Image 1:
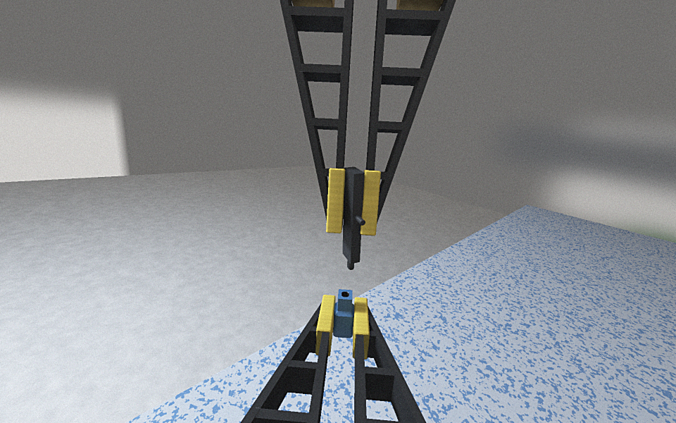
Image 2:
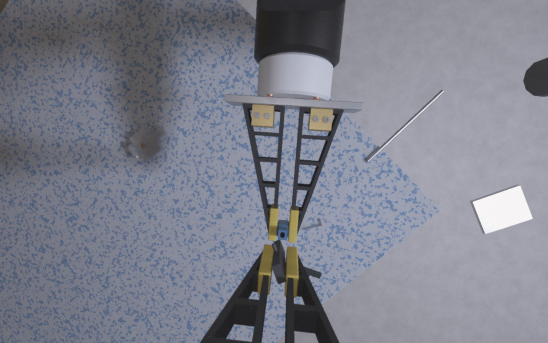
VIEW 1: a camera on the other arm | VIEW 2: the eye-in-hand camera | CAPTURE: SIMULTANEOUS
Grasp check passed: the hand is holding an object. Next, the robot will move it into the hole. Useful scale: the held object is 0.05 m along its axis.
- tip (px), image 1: (350, 267)
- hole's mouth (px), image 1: (345, 294)
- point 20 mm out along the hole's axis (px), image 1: (347, 258)
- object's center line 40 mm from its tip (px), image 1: (353, 191)
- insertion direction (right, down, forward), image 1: [-0.05, 0.95, 0.32]
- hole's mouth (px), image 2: (282, 234)
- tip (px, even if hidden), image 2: (279, 244)
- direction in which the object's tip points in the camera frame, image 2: [0.03, -0.01, 1.00]
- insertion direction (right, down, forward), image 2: [0.06, -0.10, 0.99]
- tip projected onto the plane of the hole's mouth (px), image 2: (280, 237)
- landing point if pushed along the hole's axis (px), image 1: (348, 292)
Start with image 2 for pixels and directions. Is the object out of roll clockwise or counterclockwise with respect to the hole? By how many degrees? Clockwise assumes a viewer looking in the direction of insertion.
Unclear from this view: probably between 17° counterclockwise and 66° counterclockwise. I'd look again from closer, or from another side.
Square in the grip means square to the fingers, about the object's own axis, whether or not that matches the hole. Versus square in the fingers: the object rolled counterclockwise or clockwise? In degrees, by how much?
Hard to tell from this view: probably between 4° counterclockwise and 53° counterclockwise. I'd look again from closer, or from another side.
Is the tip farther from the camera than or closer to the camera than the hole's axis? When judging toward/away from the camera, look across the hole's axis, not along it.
farther
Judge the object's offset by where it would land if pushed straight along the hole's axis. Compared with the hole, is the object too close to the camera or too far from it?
Too far
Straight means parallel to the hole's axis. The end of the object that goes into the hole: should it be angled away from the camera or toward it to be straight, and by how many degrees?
Toward the camera, 5°
